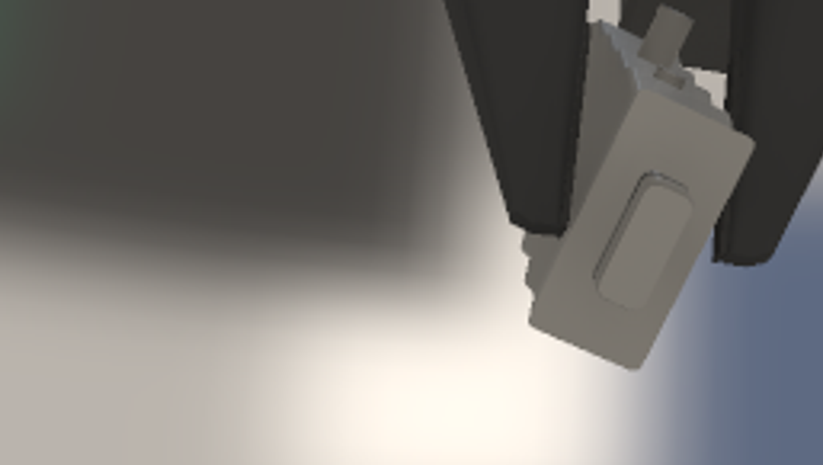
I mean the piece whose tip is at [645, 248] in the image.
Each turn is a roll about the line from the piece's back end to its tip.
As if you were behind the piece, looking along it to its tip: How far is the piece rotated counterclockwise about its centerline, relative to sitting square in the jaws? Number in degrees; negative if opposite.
15
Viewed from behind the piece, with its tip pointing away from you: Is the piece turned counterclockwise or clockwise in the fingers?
counterclockwise
